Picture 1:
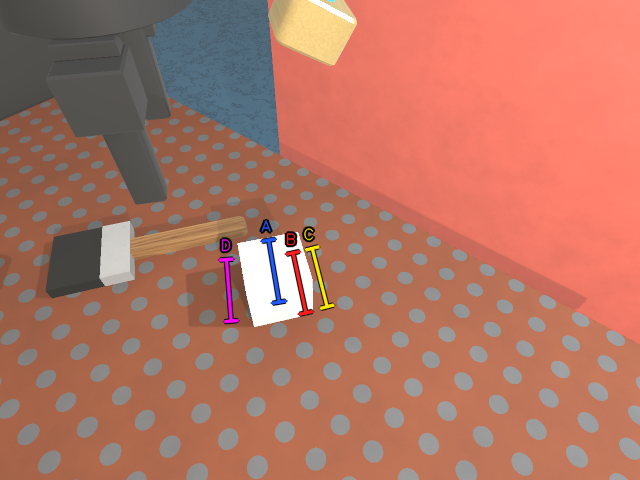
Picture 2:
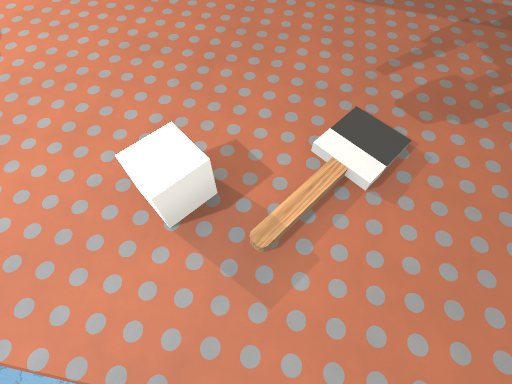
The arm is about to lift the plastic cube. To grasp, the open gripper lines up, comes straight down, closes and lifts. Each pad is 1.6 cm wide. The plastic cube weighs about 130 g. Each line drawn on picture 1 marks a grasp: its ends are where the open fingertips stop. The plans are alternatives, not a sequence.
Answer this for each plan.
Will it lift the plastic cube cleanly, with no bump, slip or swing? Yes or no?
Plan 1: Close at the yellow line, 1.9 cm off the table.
No
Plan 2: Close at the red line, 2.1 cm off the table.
Yes
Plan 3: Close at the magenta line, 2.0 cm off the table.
No
